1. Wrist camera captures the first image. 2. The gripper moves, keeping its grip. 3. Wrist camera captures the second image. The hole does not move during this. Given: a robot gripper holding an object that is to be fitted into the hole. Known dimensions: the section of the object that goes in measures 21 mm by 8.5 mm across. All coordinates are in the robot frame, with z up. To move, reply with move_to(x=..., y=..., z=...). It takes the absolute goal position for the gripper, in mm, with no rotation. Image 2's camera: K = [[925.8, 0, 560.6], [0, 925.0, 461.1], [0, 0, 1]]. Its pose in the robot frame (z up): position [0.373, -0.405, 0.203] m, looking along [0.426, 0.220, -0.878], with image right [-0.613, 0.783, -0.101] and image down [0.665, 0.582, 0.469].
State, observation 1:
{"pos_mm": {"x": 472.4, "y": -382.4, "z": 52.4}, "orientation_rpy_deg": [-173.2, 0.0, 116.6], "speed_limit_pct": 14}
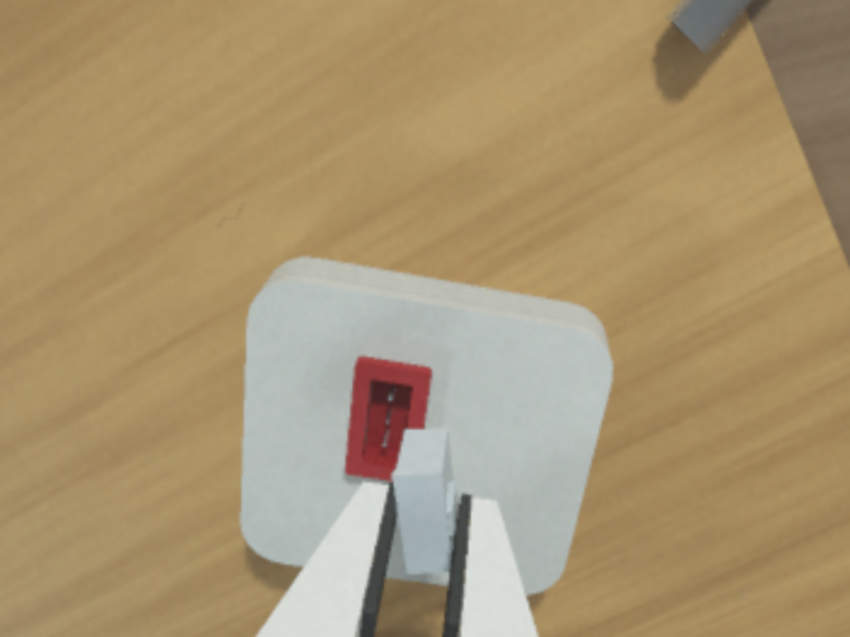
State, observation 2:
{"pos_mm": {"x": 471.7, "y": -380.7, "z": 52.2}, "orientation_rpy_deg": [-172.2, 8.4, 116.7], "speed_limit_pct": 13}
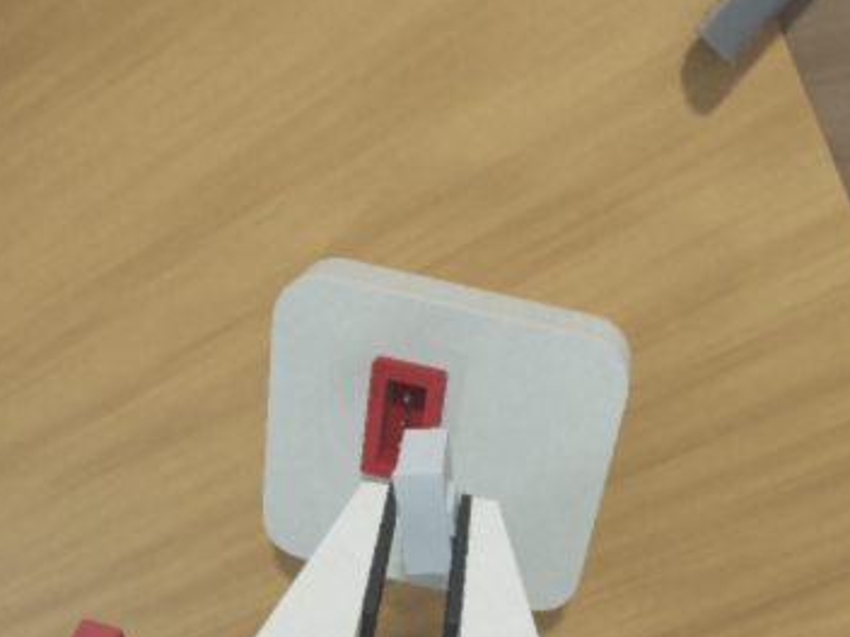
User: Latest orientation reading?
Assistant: [-172.2, 8.4, 116.7]

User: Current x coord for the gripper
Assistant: 471.7
